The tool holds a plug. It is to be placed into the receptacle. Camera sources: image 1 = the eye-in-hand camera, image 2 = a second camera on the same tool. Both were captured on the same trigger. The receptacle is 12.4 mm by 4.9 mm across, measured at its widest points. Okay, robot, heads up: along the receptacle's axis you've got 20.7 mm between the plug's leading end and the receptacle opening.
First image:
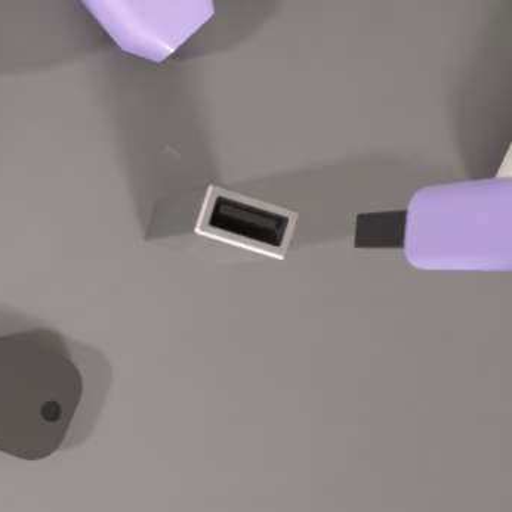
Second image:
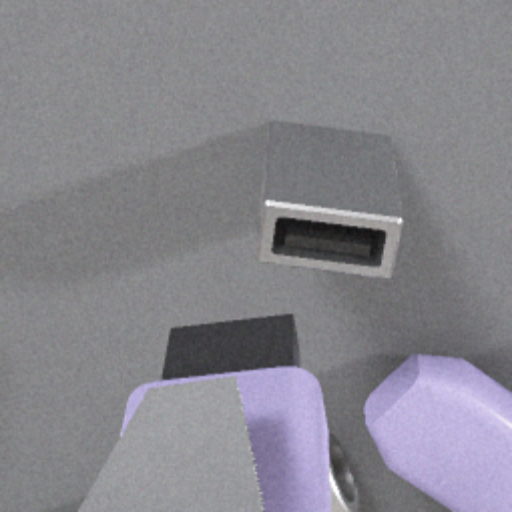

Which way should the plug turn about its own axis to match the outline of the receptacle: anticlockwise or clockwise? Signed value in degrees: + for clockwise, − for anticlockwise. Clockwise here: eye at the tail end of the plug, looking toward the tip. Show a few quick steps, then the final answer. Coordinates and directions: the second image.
Across its tip, its midline runs from (173, 346) to (296, 332)
Matched to the receptacle, that would run from (173, 331) to (296, 347)
So it's rolled about 16° anticlockwise
Final answer: 16
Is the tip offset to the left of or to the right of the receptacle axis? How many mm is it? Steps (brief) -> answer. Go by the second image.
Tip at (235, 339), receptacle at (328, 242)
Gap along the axis ≈ 20.7 mm
Pushed straight in, it lands at (245, 227)
Its miss has a component of 83.5 px to the left
Scale that way ≈ 8.97 px/mm
Offset = 83.5 / 8.97 = 9.3 mm
Final answer: 9.3 mm left
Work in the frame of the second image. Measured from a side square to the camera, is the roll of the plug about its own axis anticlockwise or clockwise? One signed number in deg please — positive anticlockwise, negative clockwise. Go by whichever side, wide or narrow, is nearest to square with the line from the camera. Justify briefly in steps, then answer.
Across its tip, its midline runs from (173, 346) to (296, 332)
Square to the camera, that would run from (172, 333) to (297, 345)
So it's rolled about 14° anticlockwise
Final answer: 14
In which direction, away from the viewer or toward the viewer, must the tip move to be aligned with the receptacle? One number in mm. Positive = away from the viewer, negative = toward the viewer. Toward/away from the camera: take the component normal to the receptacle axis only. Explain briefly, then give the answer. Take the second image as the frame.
The second image: tip at (235, 339), receptacle at (328, 242)
The first image: tip at (398, 231), receptacle at (248, 221)
Let g be the gap along the axis, d the offset away from the second image's camera, and s the offset to the right in the second image
s ≈ -9.3 mm
In the second image it looks 9.1 mm out along the axis: 0.52 g + 0.85 d + 0.05 s = 9.1
In the first image it looks 4.6 mm across the axis (down is positive): -0.94 d - 0.34 s = 4.6
Solving: g = 20.9 mm, d = -1.5 mm
Final answer: 1.5
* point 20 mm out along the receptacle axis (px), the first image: (331, 207)
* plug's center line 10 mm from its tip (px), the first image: (459, 228)
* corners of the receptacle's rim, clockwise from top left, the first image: (217, 195), (289, 217), (279, 247), (207, 225)
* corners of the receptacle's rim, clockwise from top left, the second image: (276, 215), (387, 230), (380, 268), (270, 253)
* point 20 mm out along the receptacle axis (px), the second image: (331, 351)
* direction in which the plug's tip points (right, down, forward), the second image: [0.03, -0.32, 0.95]
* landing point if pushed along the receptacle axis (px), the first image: (302, 241)
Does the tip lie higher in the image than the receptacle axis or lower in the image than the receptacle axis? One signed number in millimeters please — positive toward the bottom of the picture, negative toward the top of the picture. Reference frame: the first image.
4.3
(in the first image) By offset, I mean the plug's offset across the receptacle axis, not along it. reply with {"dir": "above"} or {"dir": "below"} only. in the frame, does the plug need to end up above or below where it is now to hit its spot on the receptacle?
{"dir": "above"}
